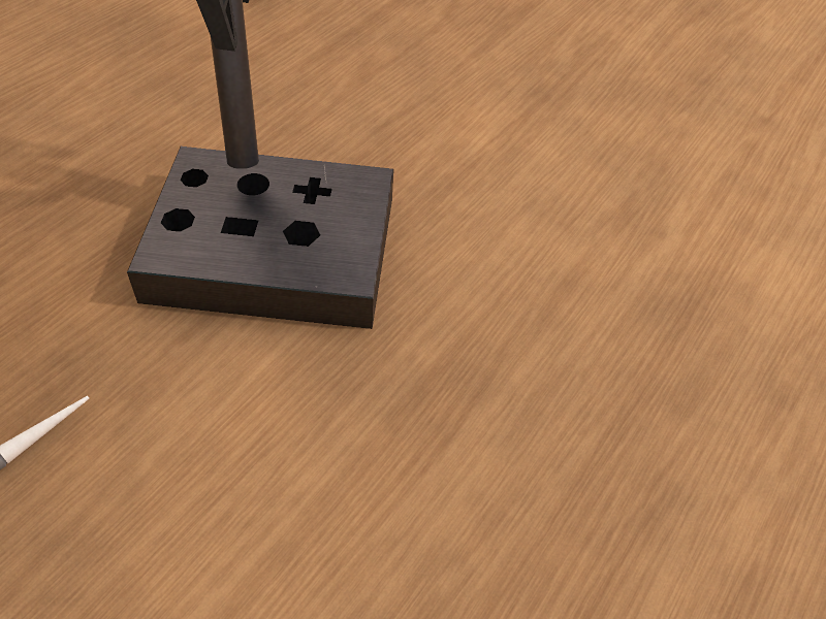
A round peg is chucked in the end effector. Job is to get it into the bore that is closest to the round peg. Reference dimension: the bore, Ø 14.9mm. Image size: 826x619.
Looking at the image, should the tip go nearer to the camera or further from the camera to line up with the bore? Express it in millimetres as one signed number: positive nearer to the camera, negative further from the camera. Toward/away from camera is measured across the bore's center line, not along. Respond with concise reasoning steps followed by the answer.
Tip at (243, 161), bore at (253, 184)
Gap along the axis ≈ 12.4 mm
Pushed straight in, it lands at (245, 181)
Its miss has a component of 3.3 px further from the camera
Scale that way ≈ 1.48 px/mm
Offset = 3.3 / 1.48 = 2.2 mm
Final answer: 2.2
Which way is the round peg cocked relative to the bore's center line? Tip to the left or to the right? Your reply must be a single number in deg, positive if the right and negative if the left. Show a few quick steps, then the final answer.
Tip at (243, 161)
50 mm back along its center line: (230, 52)
If it were straight, that would be at (229, 65)
The difference has a component of 2.8 px to the right
At about 2.51 px/mm, that's 2.8 / 2.51 = 1.1 mm
Its tail end leans asin(1.1 / 50) = 1° that way, so its tip points to the left
Final answer: -1
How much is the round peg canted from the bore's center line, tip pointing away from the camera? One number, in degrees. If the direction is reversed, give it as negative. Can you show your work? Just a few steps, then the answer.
Tip at (243, 161)
50 mm back along its center line: (230, 52)
If it were straight, that would be at (229, 65)
The difference has a component of 15.9 px further from the camera
At about 1.45 px/mm, that's 15.9 / 1.45 = 11.0 mm
Its tail end leans asin(11.0 / 50) = 13° that way, so its tip points nearer to the camera
Final answer: -13
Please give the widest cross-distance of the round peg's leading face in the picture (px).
32 px
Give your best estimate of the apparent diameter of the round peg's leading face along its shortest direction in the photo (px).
15 px
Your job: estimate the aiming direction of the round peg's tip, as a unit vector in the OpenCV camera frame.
[-0.03, 0.78, 0.63]
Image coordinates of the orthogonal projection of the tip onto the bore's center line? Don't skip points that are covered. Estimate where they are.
(250, 163)
